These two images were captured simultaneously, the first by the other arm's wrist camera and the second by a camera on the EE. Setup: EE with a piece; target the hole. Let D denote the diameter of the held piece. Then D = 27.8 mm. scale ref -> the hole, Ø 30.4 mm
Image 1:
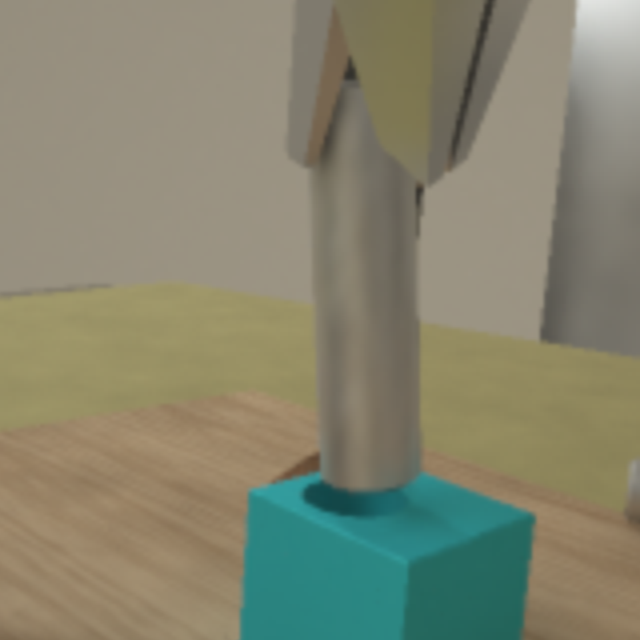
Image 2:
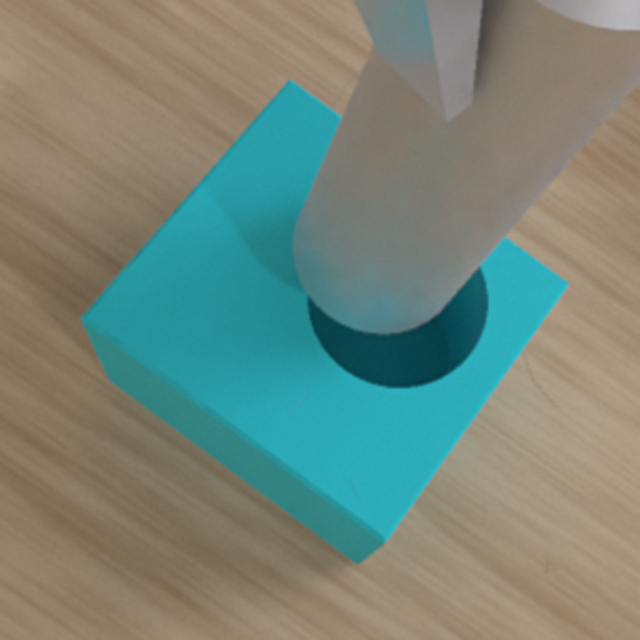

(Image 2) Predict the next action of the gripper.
Swing the piece's top 5° left and 4° toward the camera, pivoting on its tip. Move the piece 6.1 mm right and 3.3 mm toward the camera. Then push it straight in.
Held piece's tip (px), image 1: (371, 478)
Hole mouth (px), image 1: (355, 496)
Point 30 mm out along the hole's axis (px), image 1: (364, 393)
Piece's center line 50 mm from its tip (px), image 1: (365, 298)
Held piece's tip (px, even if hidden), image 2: (376, 254)
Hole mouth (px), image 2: (398, 298)
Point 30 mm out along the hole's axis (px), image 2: (422, 246)
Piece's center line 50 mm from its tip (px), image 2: (455, 129)
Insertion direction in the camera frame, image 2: [-0.19, 0.30, 0.93]
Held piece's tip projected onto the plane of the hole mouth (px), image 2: (371, 267)
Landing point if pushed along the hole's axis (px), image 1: (368, 505)
